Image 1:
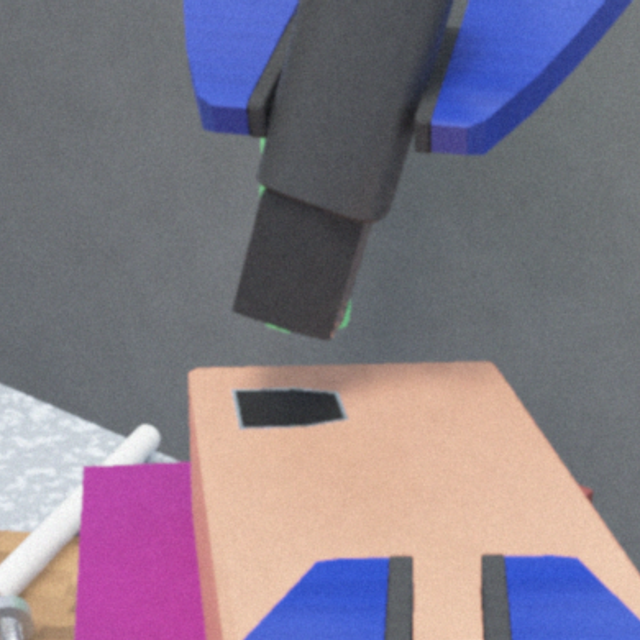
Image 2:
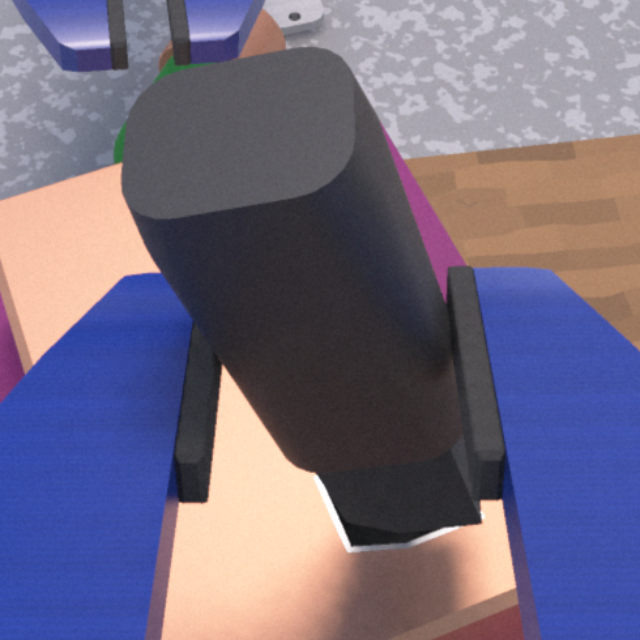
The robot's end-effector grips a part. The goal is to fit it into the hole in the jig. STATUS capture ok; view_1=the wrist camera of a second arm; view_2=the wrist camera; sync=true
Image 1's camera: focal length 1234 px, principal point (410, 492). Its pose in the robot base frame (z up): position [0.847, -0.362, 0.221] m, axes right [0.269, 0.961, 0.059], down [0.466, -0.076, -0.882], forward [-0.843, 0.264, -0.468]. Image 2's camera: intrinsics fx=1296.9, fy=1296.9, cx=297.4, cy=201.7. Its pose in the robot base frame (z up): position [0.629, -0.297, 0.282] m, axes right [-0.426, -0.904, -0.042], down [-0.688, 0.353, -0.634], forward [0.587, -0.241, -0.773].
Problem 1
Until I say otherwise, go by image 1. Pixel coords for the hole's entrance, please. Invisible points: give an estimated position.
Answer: (289, 407)
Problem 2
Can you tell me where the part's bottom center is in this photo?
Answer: (290, 316)
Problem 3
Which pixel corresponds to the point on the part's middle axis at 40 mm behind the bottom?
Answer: (369, 30)
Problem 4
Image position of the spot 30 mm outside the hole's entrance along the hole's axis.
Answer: (292, 198)
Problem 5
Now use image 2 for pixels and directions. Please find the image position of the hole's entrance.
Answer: (394, 489)
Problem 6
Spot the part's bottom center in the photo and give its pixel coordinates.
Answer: (411, 476)
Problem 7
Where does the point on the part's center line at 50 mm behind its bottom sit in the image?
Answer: (270, 198)
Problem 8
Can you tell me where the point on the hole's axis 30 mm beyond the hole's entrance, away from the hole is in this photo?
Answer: (399, 343)
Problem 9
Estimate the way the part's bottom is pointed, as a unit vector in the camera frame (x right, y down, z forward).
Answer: [0.27, 0.57, 0.77]
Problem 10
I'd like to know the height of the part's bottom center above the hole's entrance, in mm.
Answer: 11.9 mm
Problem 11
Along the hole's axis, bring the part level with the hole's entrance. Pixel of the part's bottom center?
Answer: (408, 527)
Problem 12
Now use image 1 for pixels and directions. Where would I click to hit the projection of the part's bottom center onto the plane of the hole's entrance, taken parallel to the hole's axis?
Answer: (288, 394)
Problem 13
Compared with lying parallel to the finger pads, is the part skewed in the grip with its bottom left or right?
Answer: Left
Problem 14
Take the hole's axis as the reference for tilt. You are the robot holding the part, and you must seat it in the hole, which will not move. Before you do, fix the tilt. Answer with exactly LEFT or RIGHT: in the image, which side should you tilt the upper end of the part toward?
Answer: LEFT
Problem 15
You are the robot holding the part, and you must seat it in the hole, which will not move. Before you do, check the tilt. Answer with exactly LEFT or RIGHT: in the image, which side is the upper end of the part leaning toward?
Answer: RIGHT
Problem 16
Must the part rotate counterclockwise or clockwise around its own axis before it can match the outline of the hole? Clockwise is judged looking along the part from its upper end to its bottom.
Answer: Counterclockwise
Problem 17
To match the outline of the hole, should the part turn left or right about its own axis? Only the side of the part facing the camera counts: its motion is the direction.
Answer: Right
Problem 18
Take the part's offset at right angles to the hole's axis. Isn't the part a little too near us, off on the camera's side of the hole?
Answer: No
